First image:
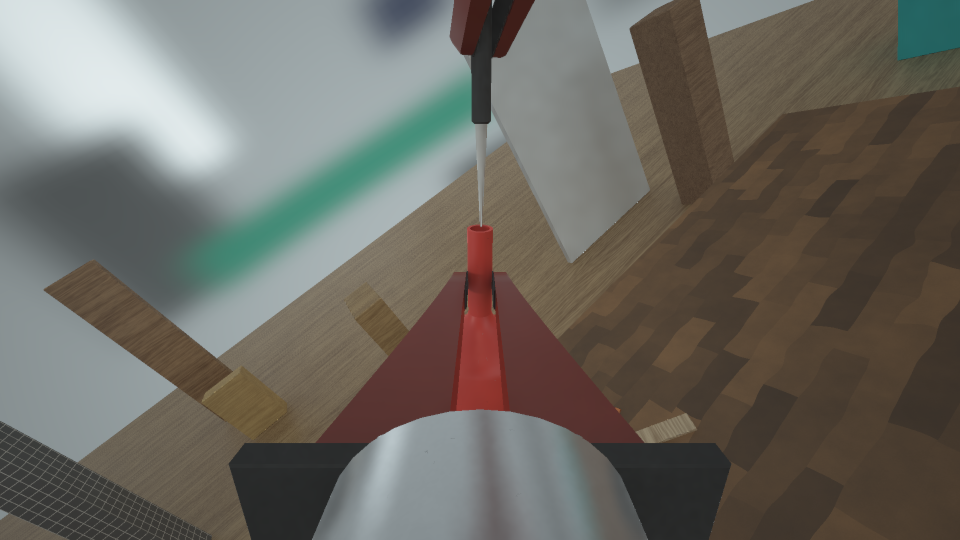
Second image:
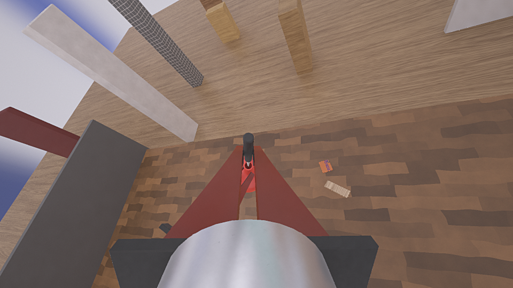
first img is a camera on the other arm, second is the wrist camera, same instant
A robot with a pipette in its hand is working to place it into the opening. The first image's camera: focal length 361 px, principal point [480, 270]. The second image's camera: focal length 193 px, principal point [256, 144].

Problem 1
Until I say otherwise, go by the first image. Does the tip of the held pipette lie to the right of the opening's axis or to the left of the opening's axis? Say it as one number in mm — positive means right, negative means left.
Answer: 0.5

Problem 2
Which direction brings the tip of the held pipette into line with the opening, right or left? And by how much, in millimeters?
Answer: 0.5 mm left
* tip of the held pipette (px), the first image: [481, 226]
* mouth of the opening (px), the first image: [480, 228]
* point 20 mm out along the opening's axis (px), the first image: [480, 188]
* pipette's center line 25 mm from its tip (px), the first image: [481, 174]
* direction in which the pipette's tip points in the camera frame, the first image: [0.00, 0.91, 0.42]
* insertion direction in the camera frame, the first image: [0.00, 0.91, 0.42]
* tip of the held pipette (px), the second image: [248, 166]
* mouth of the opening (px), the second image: [248, 165]
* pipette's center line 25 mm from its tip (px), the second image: [248, 162]
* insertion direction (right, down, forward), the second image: [-0.04, 0.28, 0.96]
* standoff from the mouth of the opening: 1.5 mm
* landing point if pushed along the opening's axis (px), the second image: [248, 166]
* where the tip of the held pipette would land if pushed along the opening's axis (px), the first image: [481, 228]
